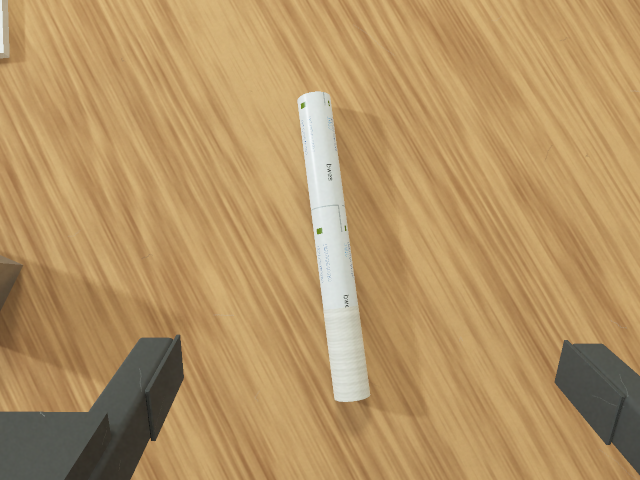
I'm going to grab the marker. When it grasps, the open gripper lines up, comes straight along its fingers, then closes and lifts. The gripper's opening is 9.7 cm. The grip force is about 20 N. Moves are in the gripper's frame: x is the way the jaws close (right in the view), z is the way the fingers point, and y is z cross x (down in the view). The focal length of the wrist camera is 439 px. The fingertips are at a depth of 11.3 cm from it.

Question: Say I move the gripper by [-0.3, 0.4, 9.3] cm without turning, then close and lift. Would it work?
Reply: Yes.

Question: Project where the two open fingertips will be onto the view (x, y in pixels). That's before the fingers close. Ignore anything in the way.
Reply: [233, 247] and [443, 250]

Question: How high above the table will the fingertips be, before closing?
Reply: 1.0 cm

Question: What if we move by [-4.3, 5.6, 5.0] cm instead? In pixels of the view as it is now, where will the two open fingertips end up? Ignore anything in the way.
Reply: [119, 404] and [360, 406]

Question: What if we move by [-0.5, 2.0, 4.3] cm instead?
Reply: [207, 335] and [472, 339]

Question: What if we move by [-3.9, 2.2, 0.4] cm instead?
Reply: [48, 414] and [398, 418]

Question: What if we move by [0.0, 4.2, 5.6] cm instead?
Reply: [229, 366] and [466, 369]

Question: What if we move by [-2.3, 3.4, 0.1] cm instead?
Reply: [109, 455] and [452, 458]
